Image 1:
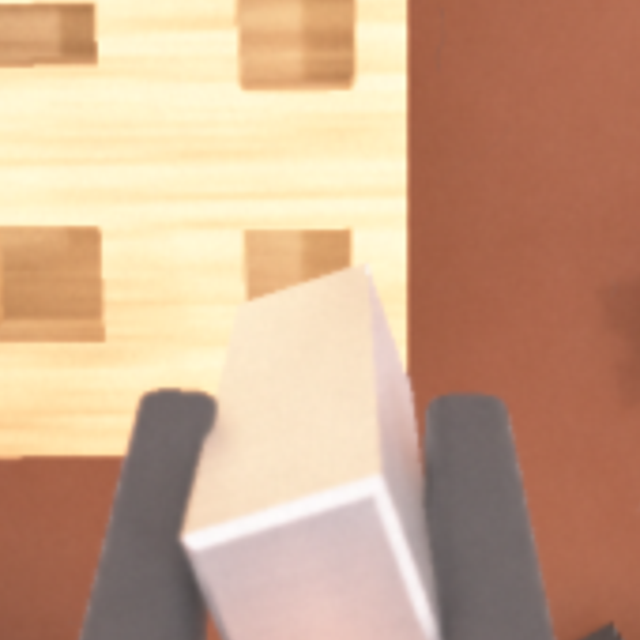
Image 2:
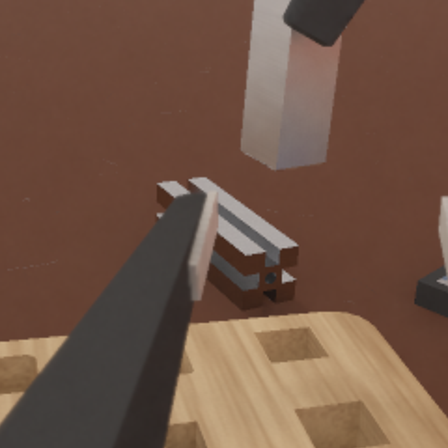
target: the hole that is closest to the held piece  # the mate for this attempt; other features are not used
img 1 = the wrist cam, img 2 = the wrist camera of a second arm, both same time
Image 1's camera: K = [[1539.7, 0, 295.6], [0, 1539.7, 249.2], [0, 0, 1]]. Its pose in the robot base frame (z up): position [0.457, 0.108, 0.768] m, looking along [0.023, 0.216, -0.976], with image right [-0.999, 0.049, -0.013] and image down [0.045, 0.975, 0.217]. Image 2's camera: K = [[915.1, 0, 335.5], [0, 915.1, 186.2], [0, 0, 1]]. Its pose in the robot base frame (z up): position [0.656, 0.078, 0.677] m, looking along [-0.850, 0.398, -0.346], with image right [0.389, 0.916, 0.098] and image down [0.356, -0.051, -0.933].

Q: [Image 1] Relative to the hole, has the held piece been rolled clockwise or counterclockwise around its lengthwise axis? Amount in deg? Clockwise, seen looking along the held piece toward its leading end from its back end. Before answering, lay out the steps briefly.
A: Across its leading end, its midline runs from (267, 362) to (382, 324)
Matched to the hole, that would run from (264, 343) to (385, 343)
So it's rolled about 19° counterclockwise
Final answer: Counterclockwise, 19°
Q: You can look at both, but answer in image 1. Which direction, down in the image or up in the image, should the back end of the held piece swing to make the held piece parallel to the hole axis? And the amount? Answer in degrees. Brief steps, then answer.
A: Leading end at (324, 343)
50 mm back along its center line: (317, 533)
If it were straight, that would be at (328, 519)
The difference has a component of 14.3 px down in the image
At about 11.9 px/mm, that's 14.3 / 11.9 = 1.2 mm
Its back end leans asin(1.2 / 50) = 1° that way, so its leading end points up in the image
Final answer: Up, 1°
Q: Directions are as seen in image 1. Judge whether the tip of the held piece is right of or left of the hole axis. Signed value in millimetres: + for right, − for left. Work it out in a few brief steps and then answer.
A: Leading end at (324, 343), hole at (298, 283)
Gap along the axis ≈ 50.6 mm
Pushed straight in, it lands at (322, 245)
Its miss has a component of 23.9 px right
Scale that way ≈ 7.0 px/mm
Offset = 23.9 / 7.0 = 3.4 mm
Final answer: 3.4
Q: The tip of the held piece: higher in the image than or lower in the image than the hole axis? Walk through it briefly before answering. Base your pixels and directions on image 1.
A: Leading end at (324, 343), hole at (298, 283)
Gap along the axis ≈ 50.6 mm
Pushed straight in, it lands at (322, 245)
Its miss has a component of 37.6 px up in the image
Scale that way ≈ 6.82 px/mm
Offset = 37.6 / 6.82 = 5.5 mm
Final answer: Higher
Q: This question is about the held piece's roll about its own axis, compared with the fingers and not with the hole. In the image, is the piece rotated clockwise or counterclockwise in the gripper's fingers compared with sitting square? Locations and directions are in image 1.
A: counterclockwise
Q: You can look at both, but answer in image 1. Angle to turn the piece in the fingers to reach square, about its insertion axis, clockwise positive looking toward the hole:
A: +20°
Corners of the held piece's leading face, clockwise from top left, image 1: (247, 307), (362, 269), (401, 379), (287, 416)
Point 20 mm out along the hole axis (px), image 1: (297, 319)
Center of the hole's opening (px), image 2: (291, 344)
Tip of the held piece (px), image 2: (282, 158)
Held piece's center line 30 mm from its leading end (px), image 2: (296, 38)
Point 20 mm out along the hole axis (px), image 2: (297, 276)
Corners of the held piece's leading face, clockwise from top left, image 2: (244, 153), (287, 147), (320, 164), (276, 171)
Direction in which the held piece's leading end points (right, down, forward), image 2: [-0.13, 0.93, 0.35]
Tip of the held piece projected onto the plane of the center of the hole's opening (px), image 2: (267, 339)
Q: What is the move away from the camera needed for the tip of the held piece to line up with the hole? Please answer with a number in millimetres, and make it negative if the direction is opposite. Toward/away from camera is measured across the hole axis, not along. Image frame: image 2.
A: -1.4
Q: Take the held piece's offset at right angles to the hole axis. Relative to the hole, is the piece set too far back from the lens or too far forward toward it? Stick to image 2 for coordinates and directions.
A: Too far back from the lens, 1.4 mm.
